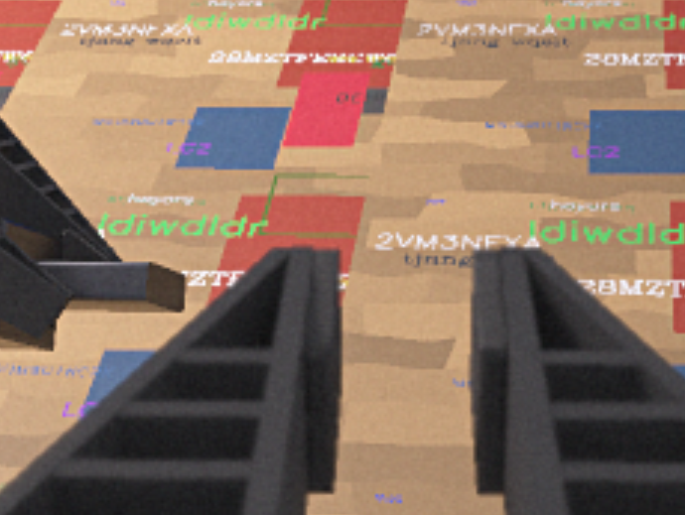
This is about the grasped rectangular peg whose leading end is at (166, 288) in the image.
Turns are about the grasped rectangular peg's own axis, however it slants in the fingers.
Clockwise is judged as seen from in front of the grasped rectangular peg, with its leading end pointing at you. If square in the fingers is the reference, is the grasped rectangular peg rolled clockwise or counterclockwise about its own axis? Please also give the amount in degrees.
Clockwise, 19 degrees
